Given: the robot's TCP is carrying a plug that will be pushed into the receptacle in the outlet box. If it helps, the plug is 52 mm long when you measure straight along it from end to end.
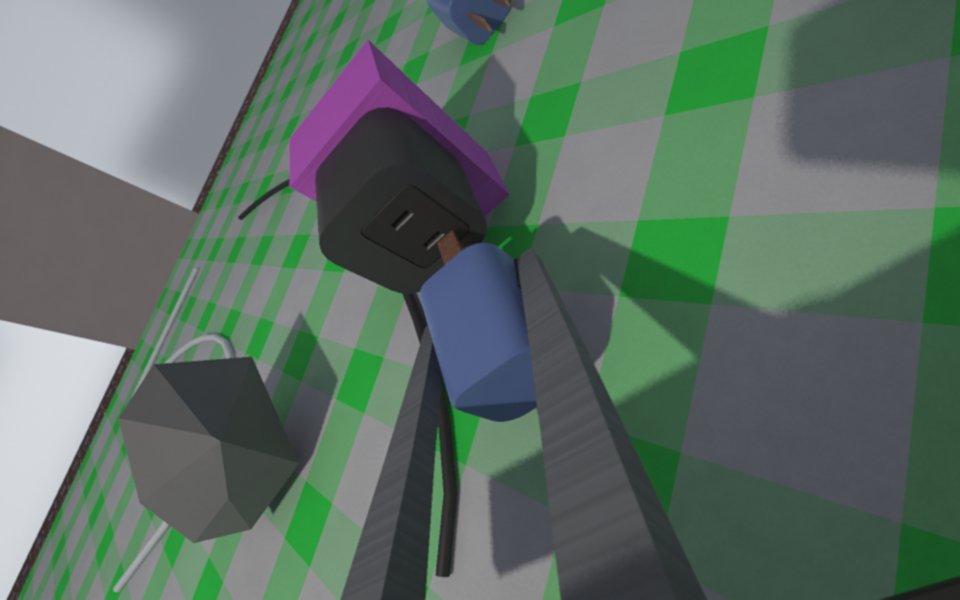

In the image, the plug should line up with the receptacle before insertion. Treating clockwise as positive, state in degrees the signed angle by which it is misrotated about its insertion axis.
+2.4°
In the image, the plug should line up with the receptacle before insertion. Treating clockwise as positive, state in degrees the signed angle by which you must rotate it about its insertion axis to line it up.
-2.4°
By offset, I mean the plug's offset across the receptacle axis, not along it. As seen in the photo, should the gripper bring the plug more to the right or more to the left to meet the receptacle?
It should bring it more to the left.
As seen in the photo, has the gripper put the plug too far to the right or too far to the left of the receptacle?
It has put it too far to the right.
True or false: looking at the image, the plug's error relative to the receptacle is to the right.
True
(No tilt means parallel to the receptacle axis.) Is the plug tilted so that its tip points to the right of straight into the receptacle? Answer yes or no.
no
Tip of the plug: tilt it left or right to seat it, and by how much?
Right by 1.7°
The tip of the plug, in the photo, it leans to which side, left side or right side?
left
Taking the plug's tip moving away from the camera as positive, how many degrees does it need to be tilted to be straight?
-1.6°
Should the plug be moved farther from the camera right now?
No
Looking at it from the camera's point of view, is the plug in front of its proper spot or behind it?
behind
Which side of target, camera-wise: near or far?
Far.
